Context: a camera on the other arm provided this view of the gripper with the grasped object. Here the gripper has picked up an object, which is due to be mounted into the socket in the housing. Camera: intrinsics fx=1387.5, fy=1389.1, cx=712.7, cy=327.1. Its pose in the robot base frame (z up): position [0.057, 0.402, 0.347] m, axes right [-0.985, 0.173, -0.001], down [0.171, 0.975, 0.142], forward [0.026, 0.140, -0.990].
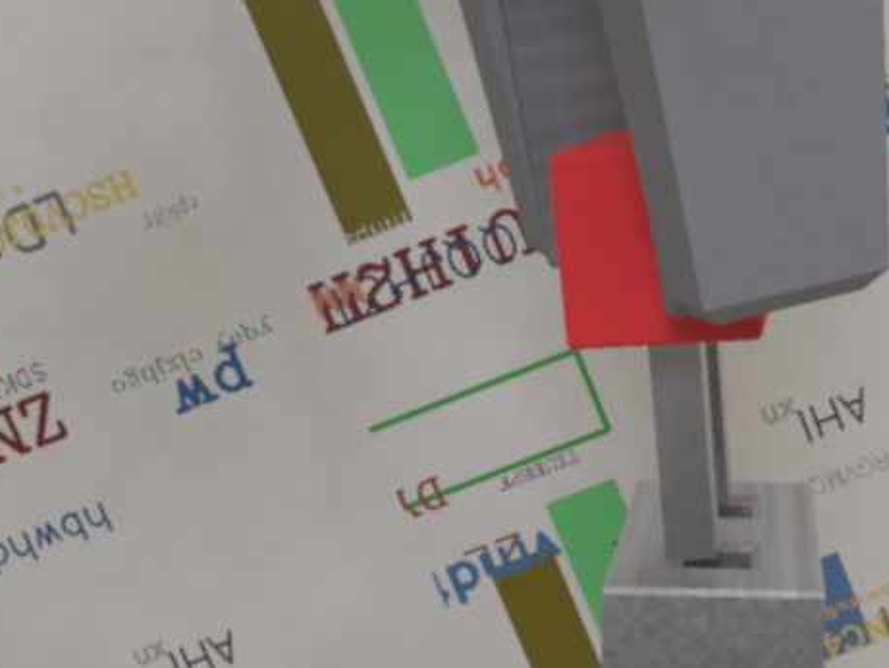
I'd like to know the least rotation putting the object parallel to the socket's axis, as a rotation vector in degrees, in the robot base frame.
[1, 0, -5]
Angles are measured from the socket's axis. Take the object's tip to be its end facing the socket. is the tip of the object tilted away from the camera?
yes
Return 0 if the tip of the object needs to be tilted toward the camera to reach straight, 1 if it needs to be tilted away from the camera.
0
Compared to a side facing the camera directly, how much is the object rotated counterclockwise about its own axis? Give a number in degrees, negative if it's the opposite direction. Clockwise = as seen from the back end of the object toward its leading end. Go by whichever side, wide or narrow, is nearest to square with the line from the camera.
-7
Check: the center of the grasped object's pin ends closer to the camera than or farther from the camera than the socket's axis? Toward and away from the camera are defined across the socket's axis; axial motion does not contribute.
Closer
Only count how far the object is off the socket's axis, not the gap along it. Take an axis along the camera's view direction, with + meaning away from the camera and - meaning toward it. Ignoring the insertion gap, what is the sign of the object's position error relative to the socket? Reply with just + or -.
-
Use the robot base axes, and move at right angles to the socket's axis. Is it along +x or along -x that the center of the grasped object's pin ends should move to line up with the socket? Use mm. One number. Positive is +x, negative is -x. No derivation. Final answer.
-1
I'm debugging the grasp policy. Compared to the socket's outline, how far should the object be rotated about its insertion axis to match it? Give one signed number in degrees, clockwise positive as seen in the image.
-3°
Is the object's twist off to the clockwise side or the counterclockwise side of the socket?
clockwise
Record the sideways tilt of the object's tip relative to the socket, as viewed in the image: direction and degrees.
Right, 5°
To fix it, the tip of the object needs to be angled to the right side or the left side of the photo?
It needs to be angled to the left side.
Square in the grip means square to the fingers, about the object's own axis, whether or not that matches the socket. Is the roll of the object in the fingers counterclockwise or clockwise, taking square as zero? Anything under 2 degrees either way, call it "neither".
Clockwise
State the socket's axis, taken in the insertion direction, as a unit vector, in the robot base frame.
[0.18, 0.98, -0.03]
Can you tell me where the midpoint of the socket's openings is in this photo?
[719, 528]
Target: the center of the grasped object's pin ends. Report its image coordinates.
[701, 522]
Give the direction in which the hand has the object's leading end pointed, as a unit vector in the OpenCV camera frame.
[0.07, 0.98, 0.20]
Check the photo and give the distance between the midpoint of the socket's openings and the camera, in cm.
11.2 cm
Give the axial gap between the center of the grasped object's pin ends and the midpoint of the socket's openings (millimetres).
2
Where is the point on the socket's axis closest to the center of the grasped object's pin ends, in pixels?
[719, 508]
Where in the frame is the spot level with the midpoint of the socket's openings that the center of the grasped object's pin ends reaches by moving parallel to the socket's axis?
[701, 543]
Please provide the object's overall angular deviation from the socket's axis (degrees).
5
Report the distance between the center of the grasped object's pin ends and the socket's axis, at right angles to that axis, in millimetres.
4
